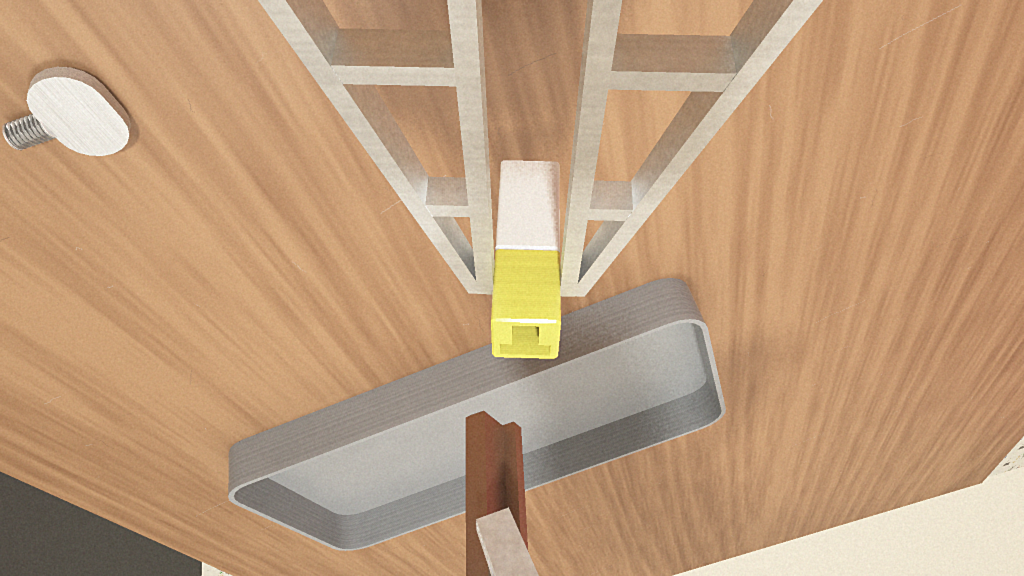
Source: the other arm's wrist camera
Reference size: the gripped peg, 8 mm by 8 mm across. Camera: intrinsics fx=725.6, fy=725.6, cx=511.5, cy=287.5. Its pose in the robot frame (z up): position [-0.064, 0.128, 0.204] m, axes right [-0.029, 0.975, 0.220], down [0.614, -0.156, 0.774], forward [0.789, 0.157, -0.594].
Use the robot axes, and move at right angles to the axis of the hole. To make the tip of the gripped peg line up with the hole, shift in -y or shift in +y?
+y

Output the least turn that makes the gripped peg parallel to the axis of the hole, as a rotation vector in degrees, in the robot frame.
[4, 1, 0]

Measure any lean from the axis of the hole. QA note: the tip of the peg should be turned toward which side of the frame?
Right

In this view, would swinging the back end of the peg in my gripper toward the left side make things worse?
No

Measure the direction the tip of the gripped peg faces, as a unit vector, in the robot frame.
[0.03, 0.18, -0.98]

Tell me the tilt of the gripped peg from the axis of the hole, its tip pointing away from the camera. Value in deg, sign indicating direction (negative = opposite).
2

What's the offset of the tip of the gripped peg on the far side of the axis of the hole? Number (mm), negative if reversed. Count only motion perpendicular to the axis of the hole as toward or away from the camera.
1.0

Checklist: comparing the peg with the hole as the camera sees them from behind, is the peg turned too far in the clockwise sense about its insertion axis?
No

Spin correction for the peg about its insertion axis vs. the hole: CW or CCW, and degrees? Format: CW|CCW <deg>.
CW 30

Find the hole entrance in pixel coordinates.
(525, 340)

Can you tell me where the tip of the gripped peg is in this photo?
(488, 421)

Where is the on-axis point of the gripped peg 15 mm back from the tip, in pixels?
(490, 508)

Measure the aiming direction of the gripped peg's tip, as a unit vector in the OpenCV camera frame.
[-0.04, -0.77, 0.63]

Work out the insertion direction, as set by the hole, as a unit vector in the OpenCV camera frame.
[0.03, -0.79, 0.61]

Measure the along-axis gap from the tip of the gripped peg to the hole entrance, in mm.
15.7 mm

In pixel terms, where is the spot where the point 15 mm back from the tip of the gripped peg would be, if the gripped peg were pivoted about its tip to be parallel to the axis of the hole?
(482, 509)

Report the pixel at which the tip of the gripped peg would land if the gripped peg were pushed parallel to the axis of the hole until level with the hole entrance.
(492, 342)
